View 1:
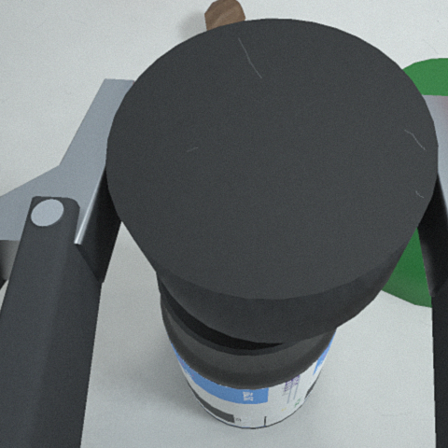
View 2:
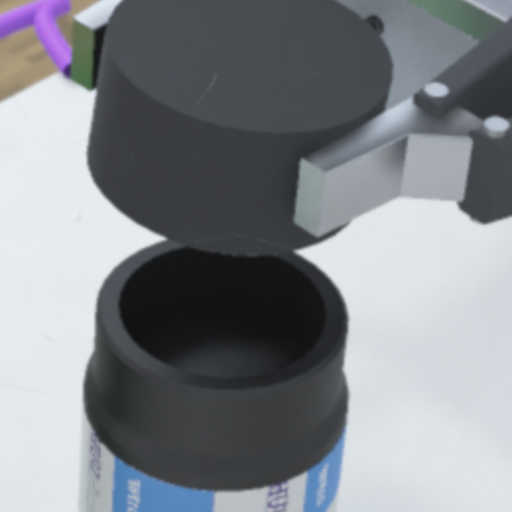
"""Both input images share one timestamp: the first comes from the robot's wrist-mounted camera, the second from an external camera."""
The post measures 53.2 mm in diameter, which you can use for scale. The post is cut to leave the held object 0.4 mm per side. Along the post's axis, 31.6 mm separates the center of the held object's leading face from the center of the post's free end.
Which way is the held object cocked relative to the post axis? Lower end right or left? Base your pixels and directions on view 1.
Right
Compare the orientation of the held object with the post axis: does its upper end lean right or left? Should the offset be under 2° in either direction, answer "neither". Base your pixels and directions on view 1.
Left
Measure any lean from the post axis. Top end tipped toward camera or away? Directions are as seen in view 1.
toward
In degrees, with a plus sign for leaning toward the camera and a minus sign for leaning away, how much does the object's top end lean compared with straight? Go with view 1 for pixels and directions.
+5.4°
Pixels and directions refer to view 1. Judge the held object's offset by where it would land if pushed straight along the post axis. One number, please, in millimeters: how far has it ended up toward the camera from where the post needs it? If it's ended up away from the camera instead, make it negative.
+3.9 mm
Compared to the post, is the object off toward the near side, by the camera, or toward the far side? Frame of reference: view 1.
Toward the near side, 3.9 mm.
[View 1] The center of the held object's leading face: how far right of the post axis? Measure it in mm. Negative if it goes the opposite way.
5.5
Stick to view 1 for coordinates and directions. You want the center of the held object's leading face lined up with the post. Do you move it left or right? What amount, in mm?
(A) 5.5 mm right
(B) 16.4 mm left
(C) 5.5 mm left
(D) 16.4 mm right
C
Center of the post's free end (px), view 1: (252, 251)
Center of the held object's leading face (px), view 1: (276, 205)
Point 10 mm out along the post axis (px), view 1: (252, 234)
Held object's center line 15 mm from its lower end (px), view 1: (274, 172)
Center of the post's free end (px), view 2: (221, 308)
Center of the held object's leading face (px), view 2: (224, 170)
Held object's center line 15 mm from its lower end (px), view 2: (236, 110)
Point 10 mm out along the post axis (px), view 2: (224, 272)
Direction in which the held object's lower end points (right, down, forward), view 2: [-0.07, 0.78, 0.63]
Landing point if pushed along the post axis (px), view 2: (215, 288)
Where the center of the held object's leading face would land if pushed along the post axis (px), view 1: (272, 265)
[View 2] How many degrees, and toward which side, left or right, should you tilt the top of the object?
5.7 degrees, left
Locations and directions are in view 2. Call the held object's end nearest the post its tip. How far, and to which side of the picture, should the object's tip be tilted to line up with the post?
5.7° to the right
